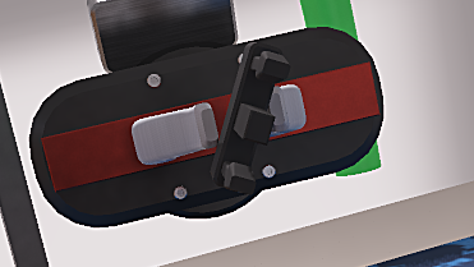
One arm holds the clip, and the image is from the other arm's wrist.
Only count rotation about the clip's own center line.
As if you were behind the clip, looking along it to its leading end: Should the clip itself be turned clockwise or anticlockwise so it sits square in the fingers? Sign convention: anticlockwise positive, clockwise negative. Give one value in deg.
-28

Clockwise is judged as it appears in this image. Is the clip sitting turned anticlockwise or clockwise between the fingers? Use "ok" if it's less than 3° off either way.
clockwise
